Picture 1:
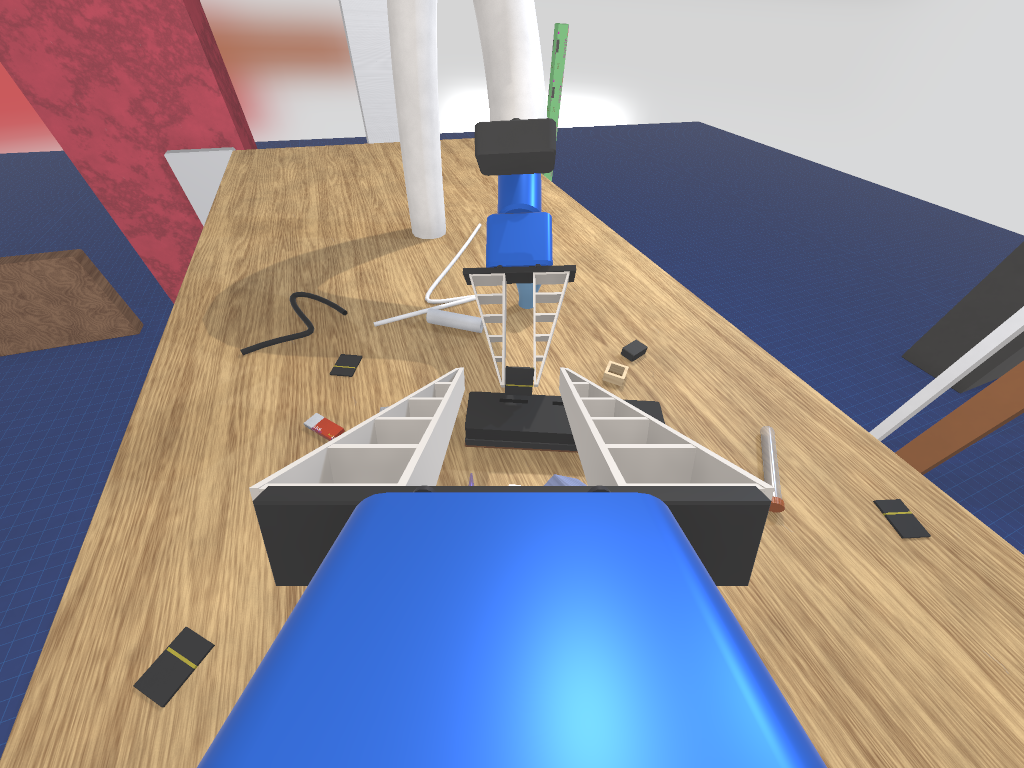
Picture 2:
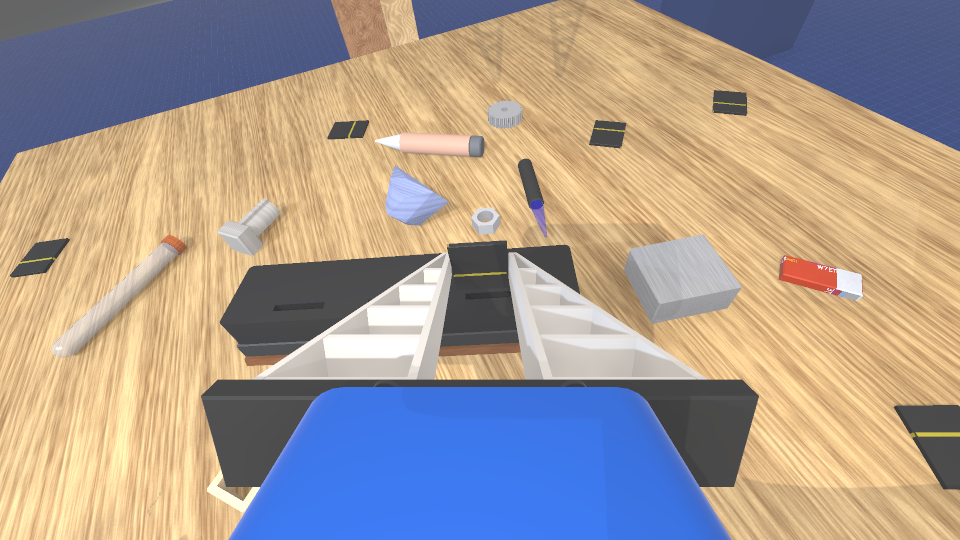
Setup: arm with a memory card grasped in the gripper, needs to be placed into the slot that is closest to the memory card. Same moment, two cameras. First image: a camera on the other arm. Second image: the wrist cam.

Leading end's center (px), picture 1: [518, 394]
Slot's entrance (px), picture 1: [513, 401]
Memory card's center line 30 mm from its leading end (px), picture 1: [520, 369]
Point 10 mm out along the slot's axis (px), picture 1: [514, 394]
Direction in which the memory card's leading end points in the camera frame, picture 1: [-0.03, 0.73, 0.68]
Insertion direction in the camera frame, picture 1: [-0.04, 0.63, 0.78]
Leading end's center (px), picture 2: [482, 287]
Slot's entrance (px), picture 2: [492, 295]
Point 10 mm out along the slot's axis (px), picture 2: [490, 281]
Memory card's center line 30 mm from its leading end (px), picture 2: [477, 246]
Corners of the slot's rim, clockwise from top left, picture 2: [465, 293], [518, 290], [519, 296], [465, 299]
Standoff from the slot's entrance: 7.8 mm
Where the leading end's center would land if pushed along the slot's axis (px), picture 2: [484, 298]
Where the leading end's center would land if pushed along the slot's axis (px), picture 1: [517, 399]

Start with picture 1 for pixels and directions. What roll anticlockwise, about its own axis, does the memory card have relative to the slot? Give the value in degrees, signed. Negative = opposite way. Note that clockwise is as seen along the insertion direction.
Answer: 0

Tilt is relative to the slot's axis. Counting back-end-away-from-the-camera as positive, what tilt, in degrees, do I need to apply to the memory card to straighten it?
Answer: -8 degrees

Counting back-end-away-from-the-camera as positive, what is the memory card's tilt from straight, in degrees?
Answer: 8 degrees

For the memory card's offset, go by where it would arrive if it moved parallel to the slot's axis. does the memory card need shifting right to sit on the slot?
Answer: no

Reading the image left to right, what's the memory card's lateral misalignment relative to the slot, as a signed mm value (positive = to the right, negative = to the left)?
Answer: +3.6 mm

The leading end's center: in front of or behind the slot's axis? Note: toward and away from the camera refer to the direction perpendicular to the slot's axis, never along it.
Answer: Behind

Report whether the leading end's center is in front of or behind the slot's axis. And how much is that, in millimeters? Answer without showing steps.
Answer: Behind, 1.7 mm

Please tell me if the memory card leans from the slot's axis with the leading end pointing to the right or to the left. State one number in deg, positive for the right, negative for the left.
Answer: 1
